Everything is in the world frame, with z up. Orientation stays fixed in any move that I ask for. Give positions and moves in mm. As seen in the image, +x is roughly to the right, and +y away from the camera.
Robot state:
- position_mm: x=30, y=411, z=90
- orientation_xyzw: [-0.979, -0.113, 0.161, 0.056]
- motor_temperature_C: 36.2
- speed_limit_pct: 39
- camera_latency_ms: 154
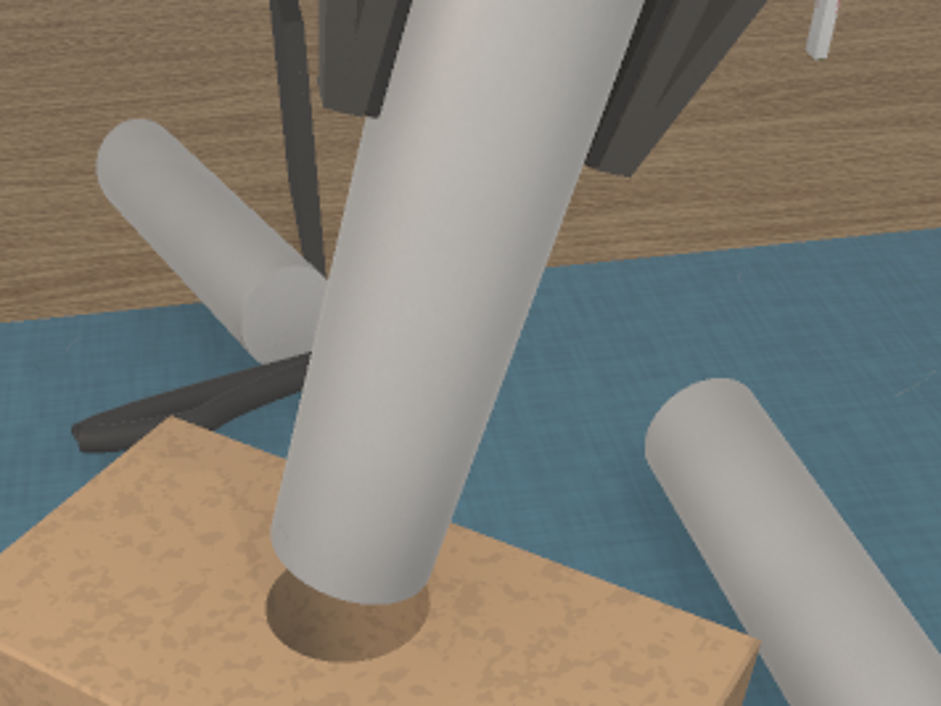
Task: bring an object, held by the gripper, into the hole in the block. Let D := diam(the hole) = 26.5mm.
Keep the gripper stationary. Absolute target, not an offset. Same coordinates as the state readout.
x=30, y=411, z=90
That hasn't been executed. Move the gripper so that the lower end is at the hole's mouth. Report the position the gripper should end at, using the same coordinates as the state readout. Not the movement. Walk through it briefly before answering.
Now at x=30, y=411, z=90
Move by x=-1, y=-6, z=-7
x: 30 - 1 = 29
y: 411 - 6 = 405
z: 90 - 7 = 83
Answer: x=29, y=405, z=83
